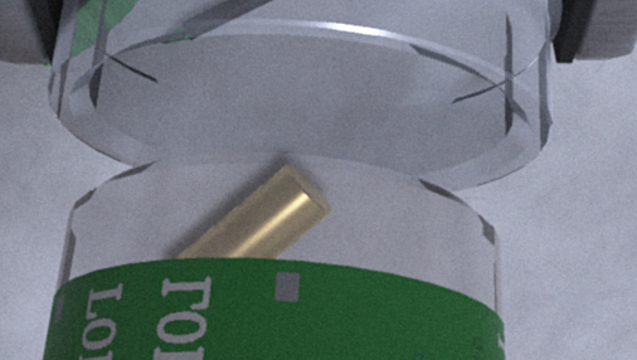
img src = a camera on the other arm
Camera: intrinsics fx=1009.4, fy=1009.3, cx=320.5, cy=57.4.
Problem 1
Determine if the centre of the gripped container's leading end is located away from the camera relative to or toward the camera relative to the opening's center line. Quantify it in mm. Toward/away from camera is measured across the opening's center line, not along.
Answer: Toward, 0.2 mm

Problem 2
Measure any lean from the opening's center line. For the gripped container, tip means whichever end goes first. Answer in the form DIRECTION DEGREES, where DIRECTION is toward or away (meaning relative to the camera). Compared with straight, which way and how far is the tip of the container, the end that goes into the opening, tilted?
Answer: away 4

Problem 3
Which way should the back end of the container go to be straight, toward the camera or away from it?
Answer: Away from the camera, by 4°.

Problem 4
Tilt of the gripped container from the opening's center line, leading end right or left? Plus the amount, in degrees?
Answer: 0°

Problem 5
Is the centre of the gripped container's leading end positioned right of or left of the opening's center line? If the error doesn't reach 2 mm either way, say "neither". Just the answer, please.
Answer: neither

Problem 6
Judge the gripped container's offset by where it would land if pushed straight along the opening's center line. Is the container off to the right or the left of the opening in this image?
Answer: The left
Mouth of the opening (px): (299, 132)
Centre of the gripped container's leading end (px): (286, 228)
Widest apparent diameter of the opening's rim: 427 px
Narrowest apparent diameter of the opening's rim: 148 px
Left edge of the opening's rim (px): (89, 116)
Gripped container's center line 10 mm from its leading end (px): (280, 313)
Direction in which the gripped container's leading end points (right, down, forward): [0.05, -0.88, 0.47]
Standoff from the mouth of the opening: 12.2 mm
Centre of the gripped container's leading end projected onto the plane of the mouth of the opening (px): (293, 131)
